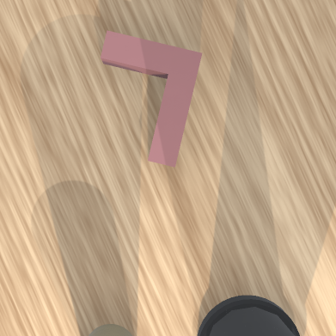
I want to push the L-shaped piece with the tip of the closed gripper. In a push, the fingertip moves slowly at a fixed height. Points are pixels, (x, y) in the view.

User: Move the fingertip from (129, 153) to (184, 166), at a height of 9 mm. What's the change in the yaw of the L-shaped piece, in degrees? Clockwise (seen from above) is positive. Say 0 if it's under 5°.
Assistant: -25
